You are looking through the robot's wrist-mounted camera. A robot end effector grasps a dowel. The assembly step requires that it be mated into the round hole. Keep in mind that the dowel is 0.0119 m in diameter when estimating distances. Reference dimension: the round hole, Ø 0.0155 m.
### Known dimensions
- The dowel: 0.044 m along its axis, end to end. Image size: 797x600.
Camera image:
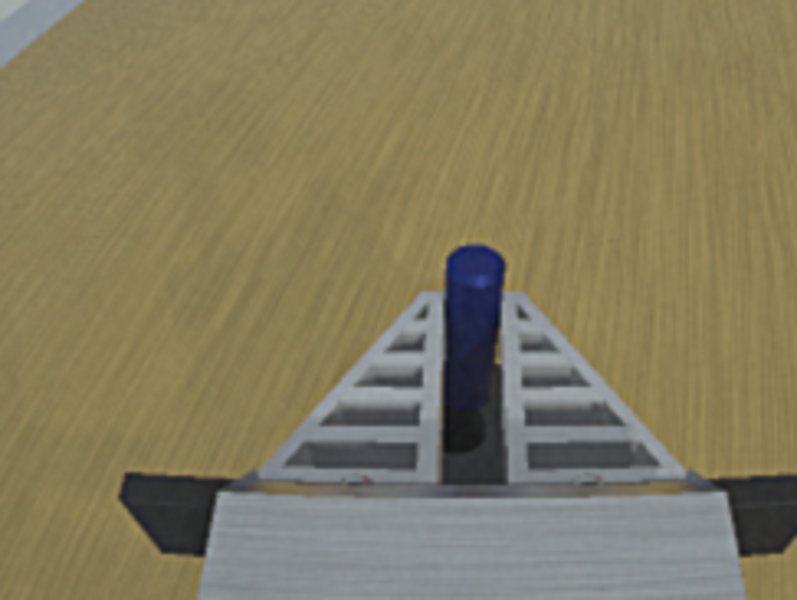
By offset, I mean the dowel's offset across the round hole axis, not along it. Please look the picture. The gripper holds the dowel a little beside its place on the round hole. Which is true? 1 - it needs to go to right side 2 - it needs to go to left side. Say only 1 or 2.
2
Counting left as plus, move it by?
2.6 mm
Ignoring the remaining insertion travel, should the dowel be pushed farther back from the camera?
No.
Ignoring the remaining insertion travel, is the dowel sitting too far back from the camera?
Yes.
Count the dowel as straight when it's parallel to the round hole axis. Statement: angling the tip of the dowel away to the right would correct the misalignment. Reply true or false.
true
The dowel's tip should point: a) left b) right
b
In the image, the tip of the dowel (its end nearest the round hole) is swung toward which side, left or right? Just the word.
left
